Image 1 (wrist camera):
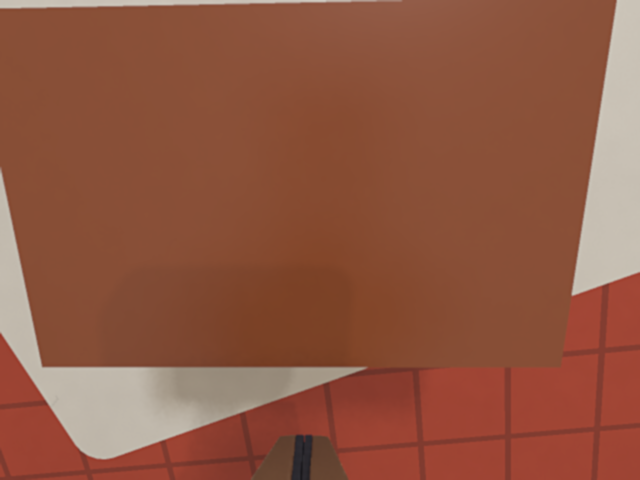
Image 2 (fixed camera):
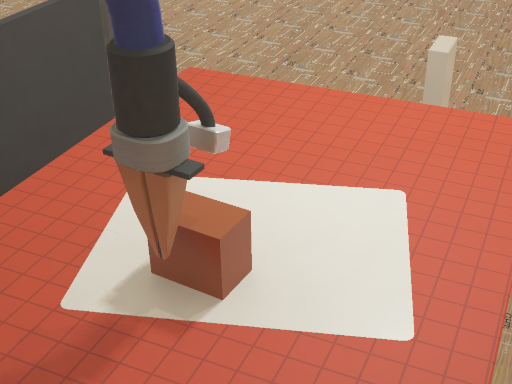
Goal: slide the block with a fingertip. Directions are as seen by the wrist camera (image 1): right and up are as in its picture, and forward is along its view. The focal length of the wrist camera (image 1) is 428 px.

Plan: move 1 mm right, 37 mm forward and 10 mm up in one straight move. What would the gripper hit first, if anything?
Nothing
